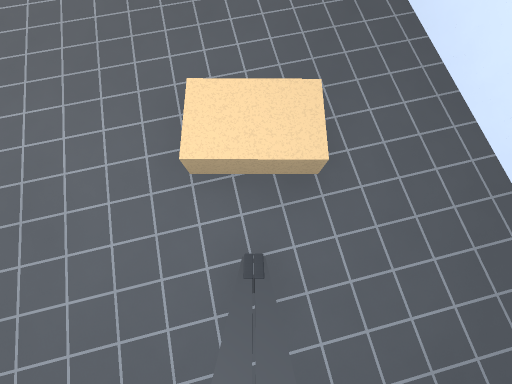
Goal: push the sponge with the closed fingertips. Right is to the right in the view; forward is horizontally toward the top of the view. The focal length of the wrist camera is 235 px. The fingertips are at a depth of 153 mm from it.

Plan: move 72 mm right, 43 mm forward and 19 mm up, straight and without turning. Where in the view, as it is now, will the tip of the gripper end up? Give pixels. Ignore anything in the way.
(369, 189)

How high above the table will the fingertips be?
33 mm

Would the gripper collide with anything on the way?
No.

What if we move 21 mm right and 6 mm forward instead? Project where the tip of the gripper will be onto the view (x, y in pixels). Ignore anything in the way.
(285, 251)

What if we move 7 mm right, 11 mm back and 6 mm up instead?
(264, 280)
